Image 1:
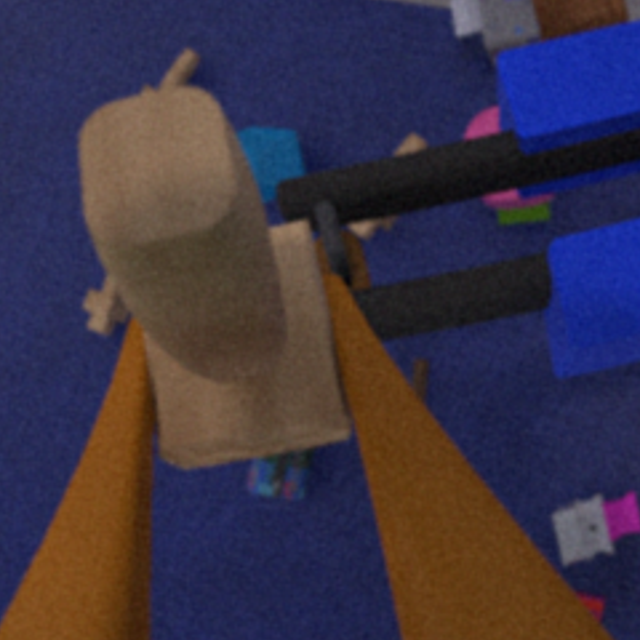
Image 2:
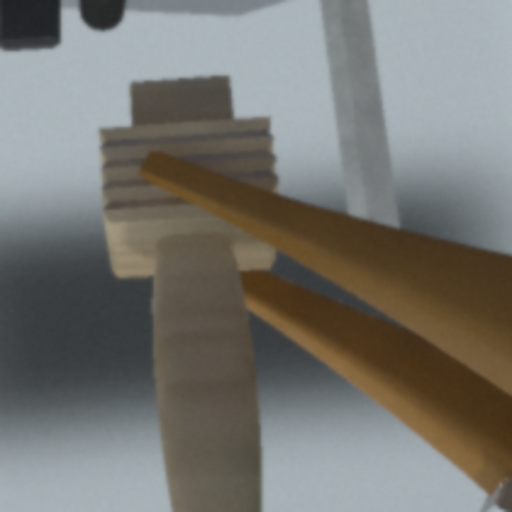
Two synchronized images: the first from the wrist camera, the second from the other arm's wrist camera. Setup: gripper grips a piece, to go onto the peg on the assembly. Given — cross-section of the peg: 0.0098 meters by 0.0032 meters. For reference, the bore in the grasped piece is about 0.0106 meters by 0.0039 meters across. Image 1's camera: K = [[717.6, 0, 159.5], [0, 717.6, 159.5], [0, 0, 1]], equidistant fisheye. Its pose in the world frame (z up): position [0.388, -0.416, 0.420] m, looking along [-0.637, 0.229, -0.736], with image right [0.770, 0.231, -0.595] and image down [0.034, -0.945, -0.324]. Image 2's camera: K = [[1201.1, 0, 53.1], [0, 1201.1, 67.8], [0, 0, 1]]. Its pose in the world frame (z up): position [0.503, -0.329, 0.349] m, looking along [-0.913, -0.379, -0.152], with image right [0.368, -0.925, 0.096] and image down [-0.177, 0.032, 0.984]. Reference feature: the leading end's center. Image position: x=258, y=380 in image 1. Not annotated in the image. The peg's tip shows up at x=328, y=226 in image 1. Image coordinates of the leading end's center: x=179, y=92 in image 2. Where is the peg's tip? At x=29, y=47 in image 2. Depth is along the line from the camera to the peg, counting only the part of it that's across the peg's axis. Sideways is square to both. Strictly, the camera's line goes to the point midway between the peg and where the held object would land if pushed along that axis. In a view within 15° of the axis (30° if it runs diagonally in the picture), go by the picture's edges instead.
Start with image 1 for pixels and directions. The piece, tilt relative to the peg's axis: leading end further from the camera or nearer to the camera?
further
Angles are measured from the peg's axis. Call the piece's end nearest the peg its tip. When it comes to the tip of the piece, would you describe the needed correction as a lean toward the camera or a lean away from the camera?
Toward
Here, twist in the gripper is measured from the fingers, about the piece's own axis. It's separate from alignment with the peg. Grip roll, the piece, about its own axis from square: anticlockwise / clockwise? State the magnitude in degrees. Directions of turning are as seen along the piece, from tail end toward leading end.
0°
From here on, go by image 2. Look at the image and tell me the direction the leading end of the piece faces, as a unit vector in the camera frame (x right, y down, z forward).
[-0.02, -0.84, 0.54]
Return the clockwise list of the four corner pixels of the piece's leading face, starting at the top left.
x=128, y=81, x=229, y=73, x=228, y=103, x=131, y=110
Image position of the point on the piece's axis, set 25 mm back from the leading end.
x=192, y=236
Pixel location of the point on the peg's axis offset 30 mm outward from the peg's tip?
x=30, y=238
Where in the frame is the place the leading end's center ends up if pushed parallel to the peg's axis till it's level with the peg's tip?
x=179, y=82
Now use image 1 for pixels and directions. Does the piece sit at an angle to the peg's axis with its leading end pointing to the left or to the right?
left
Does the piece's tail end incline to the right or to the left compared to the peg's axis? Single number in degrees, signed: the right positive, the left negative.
5
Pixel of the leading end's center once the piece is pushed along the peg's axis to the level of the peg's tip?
x=261, y=382
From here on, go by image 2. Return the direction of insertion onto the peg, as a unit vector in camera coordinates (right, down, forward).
[-0.01, -0.89, 0.45]
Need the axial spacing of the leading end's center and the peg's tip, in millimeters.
2
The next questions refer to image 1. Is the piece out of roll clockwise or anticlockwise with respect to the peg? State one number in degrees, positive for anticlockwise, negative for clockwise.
0
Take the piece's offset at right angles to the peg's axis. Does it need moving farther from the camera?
Yes.
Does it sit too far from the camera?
No.
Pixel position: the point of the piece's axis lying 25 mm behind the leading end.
x=237, y=336
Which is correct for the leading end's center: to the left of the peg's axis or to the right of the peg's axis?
left
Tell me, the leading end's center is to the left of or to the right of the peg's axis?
left
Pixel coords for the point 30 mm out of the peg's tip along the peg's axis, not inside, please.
x=299, y=129
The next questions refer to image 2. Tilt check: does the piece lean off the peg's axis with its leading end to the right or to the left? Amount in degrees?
1° left
